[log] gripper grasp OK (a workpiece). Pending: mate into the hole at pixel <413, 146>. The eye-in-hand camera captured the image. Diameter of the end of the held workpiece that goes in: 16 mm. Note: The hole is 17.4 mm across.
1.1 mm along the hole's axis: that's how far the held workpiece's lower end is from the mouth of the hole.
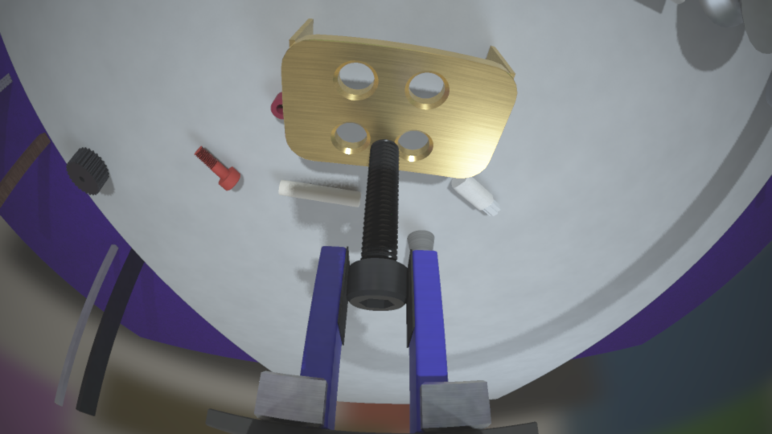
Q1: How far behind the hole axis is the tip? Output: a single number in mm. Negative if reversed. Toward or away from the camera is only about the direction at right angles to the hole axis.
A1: 0.9
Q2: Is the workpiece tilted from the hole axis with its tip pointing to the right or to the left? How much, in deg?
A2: 1° right
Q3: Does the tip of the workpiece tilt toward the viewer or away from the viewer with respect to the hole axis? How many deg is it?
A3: 7° toward
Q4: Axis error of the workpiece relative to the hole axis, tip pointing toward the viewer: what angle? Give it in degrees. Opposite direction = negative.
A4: 7
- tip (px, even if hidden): (384, 148)
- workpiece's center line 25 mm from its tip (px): (382, 185)
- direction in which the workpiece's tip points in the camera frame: [0.03, -0.84, 0.54]
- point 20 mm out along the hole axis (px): (415, 170)
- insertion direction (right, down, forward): [0.02, -0.76, 0.65]
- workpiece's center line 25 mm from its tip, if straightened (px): (383, 180)
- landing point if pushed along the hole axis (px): (384, 147)
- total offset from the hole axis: 15.7 mm
